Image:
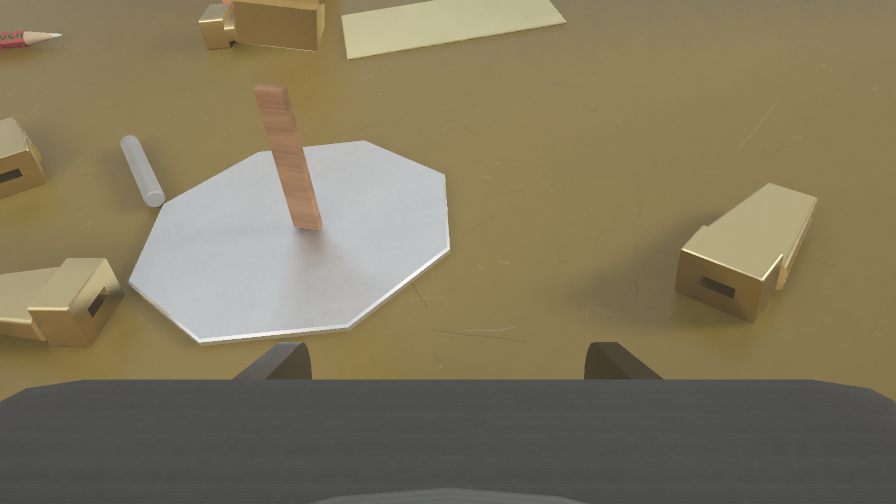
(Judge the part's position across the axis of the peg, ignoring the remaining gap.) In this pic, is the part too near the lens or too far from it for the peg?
Too far

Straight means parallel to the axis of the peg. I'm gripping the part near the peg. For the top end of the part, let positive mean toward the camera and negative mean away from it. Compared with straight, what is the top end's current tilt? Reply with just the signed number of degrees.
8

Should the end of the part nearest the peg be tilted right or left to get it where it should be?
right

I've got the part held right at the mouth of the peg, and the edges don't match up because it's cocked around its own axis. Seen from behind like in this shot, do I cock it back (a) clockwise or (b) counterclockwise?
a

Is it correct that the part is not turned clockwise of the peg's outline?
Yes

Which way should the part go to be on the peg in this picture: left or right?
left

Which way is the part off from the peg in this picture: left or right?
right

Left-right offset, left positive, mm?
-6.0 mm
